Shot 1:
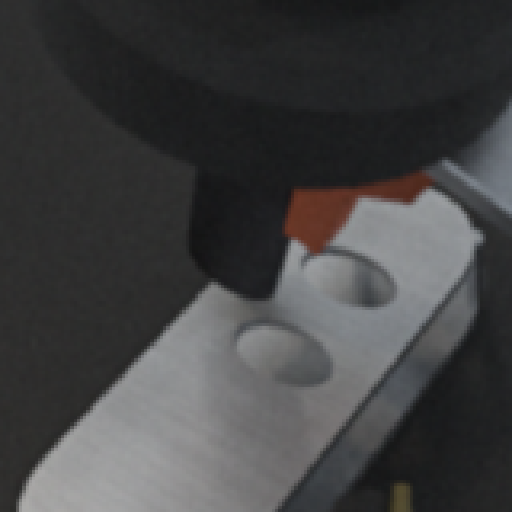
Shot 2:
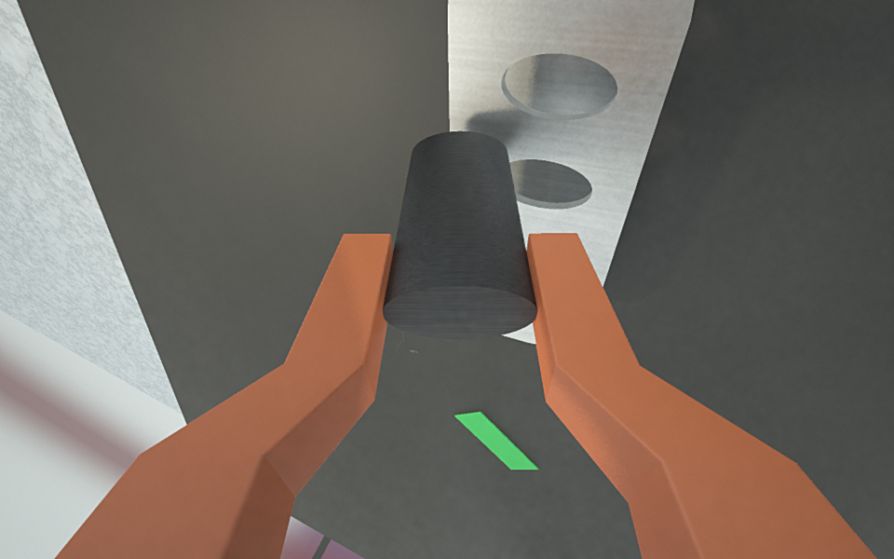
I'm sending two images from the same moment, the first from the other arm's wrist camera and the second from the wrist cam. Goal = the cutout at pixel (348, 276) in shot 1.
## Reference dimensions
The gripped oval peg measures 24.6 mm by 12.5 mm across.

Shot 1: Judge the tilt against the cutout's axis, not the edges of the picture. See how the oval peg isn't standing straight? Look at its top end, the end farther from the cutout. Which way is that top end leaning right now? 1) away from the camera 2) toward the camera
2

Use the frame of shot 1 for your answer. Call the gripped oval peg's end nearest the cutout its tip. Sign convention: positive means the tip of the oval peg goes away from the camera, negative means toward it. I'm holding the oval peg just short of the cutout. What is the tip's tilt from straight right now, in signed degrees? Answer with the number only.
16

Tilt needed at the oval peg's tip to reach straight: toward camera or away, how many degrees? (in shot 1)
Toward, 16°

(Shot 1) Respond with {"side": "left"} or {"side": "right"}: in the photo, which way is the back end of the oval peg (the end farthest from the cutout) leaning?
{"side": "right"}

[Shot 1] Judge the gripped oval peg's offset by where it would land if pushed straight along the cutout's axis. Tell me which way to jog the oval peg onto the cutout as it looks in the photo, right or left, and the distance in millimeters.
Right, 25.5 millimeters

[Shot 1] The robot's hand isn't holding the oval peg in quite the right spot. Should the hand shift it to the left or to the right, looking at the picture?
It should shift it to the right.
